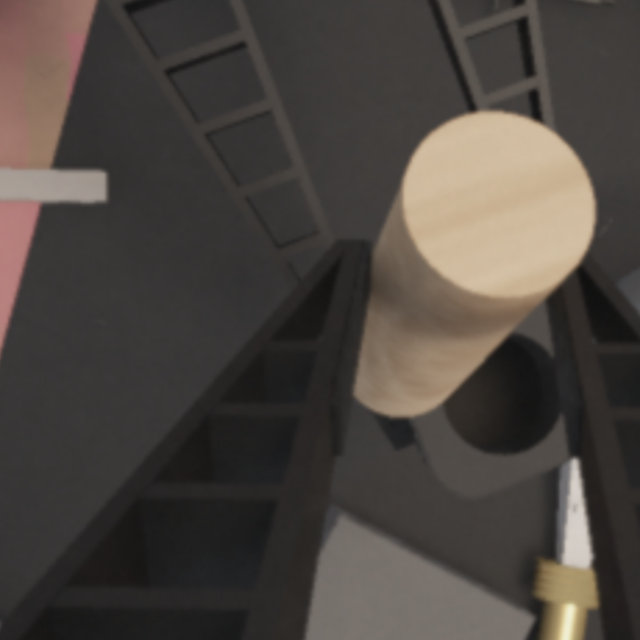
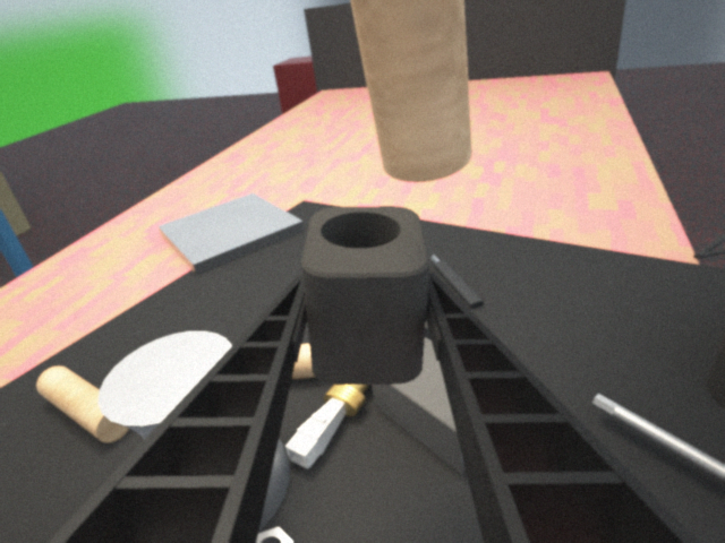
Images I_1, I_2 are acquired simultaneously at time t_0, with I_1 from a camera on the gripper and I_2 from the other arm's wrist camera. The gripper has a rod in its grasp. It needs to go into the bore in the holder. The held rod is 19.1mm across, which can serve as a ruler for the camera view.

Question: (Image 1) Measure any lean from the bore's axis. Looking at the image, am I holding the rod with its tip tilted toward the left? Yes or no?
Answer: Yes
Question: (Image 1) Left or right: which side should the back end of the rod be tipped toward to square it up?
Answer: Left
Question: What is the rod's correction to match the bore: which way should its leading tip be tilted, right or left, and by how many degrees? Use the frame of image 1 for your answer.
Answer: Right, 6 degrees
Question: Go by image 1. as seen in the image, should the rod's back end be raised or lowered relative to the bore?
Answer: it should be lowered.
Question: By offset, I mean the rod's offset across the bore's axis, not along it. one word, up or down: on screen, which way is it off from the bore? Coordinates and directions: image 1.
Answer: up
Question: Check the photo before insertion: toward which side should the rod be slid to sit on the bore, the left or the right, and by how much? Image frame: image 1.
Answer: The right, 18.3 mm
